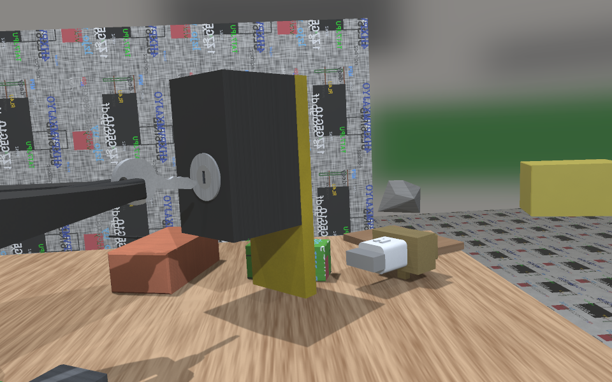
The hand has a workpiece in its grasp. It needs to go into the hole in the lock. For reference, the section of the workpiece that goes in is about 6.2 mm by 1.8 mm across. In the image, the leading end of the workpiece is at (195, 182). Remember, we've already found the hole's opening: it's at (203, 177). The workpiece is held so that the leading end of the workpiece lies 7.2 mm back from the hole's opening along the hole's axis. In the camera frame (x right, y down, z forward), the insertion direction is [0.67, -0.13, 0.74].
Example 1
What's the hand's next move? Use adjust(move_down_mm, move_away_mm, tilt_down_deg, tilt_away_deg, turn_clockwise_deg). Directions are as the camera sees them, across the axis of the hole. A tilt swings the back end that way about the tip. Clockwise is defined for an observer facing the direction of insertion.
adjust(-2.1, 2.7, 7, 3, -1)
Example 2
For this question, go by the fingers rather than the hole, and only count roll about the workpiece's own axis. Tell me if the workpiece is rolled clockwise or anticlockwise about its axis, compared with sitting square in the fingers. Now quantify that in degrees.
Hard to tell from this view: probably between 7° clockwise and 25° anticlockwise. A closer look or another angle would help.
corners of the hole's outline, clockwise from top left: (202, 170), (204, 170), (205, 183), (203, 183)
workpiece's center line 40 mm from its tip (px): (118, 181)
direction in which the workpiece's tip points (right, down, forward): [0.63, 0.00, 0.77]
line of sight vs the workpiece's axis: 53°
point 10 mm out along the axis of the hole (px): (186, 179)
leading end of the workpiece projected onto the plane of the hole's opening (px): (207, 180)
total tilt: 8°
